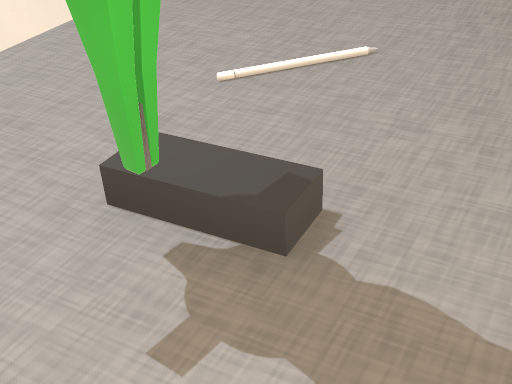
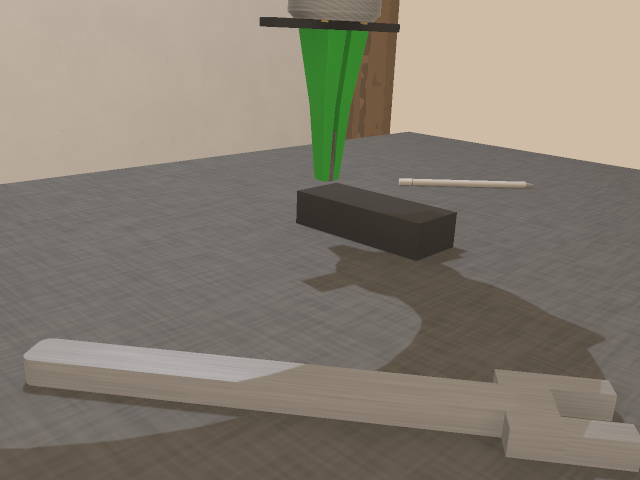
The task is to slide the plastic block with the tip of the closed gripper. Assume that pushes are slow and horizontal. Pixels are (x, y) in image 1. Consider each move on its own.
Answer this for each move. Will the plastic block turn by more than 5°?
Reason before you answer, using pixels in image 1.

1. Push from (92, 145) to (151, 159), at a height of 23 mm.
Center of mass: (210, 187)
The line of the push goes through the center of mass.
That leaves almost no lever to turn it.
Answer: No

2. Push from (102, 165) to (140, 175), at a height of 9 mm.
Center of mass: (210, 187)
The line of the push goes through the center of mass.
That leaves almost no lever to turn it.
Answer: No
